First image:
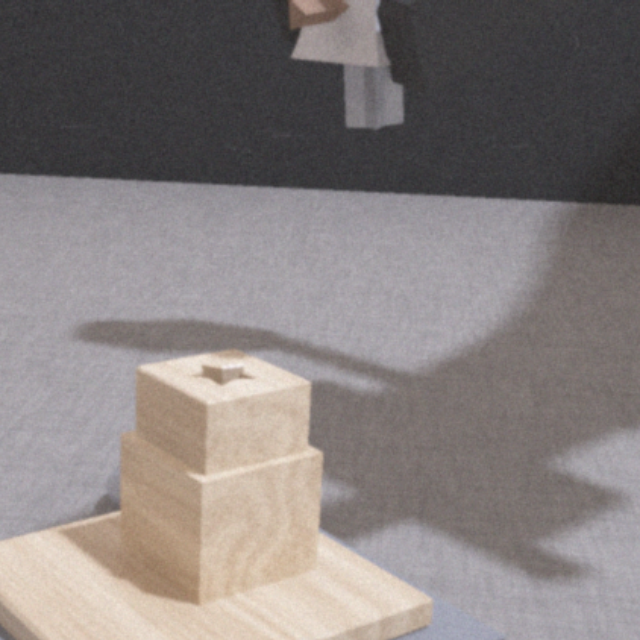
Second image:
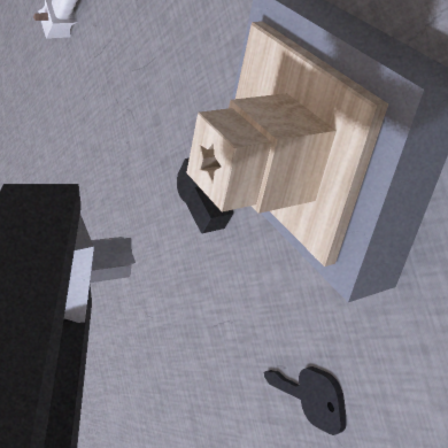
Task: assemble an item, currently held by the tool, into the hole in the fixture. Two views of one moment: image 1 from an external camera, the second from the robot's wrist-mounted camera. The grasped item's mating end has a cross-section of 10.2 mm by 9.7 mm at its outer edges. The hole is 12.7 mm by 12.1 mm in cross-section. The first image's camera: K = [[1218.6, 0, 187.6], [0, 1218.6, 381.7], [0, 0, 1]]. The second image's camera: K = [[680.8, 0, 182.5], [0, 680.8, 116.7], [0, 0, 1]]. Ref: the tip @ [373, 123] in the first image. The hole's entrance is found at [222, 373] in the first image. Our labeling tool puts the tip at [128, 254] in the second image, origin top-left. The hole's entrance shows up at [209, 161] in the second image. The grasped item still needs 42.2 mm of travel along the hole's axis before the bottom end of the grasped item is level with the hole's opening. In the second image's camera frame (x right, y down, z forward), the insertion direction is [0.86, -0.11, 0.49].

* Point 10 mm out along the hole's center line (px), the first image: [223, 319]
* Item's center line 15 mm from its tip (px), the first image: [371, 38]
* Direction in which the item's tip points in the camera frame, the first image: [0.09, 0.92, 0.39]
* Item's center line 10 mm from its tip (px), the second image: [88, 260]
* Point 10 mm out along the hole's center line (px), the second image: [180, 166]
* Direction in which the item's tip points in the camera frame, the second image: [0.92, -0.04, 0.39]
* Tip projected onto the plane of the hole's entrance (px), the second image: [267, 222]
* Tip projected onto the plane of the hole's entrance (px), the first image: [358, 347]

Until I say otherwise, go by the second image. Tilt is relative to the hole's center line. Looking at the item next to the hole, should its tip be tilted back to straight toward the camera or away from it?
Its tip should be tilted back away from the camera.

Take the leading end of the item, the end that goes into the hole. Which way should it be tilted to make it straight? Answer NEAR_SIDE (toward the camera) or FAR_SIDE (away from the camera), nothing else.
FAR_SIDE

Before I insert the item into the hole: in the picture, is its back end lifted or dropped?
Lifted

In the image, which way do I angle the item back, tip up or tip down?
Tip up

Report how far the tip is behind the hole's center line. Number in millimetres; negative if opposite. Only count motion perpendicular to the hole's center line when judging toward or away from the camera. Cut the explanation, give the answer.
-24.3

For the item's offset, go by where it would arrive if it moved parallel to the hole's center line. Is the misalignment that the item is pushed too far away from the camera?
No

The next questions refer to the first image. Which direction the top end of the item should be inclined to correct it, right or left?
It should be inclined to the right.

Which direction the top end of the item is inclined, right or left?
It is inclined to the left.
